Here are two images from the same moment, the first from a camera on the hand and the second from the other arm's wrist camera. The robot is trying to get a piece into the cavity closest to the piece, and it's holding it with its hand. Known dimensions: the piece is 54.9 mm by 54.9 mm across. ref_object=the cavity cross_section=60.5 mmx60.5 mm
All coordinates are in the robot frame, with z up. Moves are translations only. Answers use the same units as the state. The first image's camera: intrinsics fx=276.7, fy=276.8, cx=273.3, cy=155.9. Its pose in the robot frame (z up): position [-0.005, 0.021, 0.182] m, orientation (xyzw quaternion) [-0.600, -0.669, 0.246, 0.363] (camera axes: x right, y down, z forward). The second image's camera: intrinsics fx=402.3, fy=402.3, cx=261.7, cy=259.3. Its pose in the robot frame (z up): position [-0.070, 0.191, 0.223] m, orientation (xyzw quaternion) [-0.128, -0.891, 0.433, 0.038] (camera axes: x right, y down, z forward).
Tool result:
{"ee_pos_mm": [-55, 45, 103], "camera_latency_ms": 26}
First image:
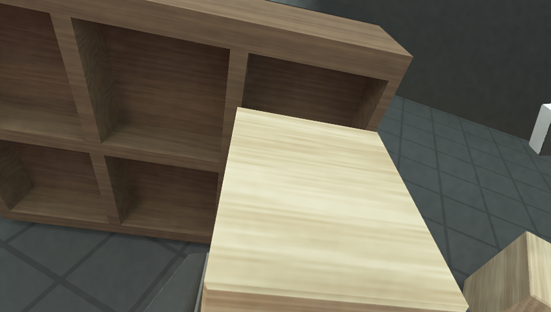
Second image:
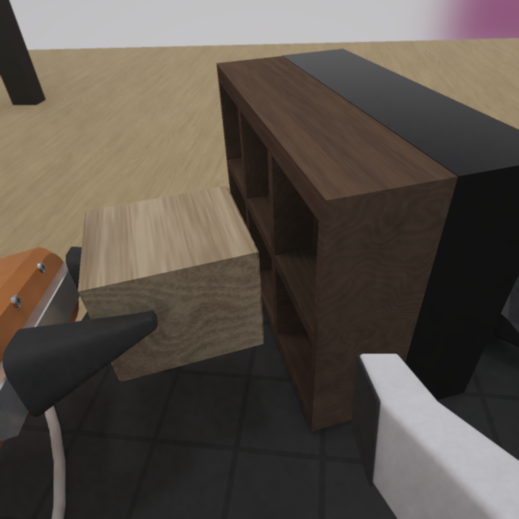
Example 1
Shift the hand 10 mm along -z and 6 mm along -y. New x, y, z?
[-55, 39, 93]
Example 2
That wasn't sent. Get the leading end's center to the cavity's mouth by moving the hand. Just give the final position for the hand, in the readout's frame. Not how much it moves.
[-77, 49, 113]
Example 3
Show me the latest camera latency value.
26 ms
